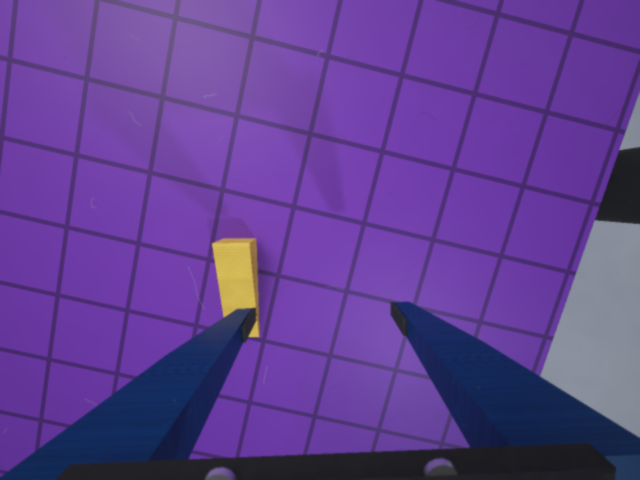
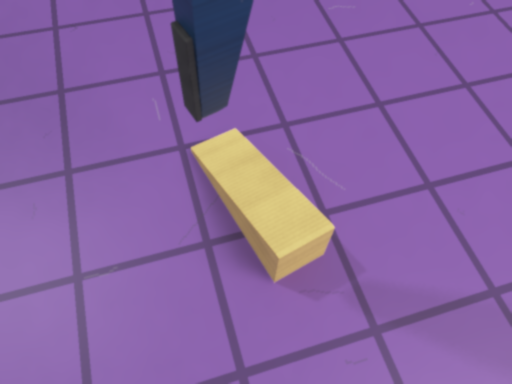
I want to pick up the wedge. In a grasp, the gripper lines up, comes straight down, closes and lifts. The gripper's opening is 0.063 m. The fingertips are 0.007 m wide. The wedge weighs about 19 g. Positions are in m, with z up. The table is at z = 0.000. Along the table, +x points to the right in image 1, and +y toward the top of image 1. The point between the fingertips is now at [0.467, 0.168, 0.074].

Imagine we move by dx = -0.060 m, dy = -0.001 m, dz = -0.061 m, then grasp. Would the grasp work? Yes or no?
Yes
